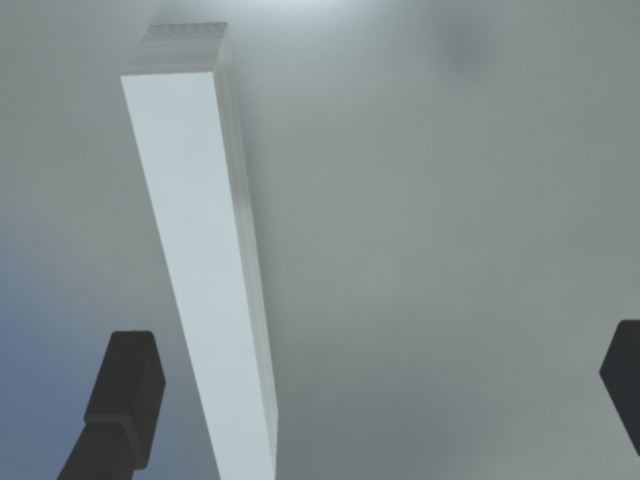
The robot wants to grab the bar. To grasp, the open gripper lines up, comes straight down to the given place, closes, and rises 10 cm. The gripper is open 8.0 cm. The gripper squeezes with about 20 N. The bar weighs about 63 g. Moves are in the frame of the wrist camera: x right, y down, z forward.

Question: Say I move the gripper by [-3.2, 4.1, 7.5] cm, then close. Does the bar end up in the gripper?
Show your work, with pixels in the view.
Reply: Open fingertips: [119, 447] and [386, 441]
Their height above the table: 3.1 cm
Way in: clear.
Between the pads: nothing. They close 0.3 cm short of it.
Answer: No.
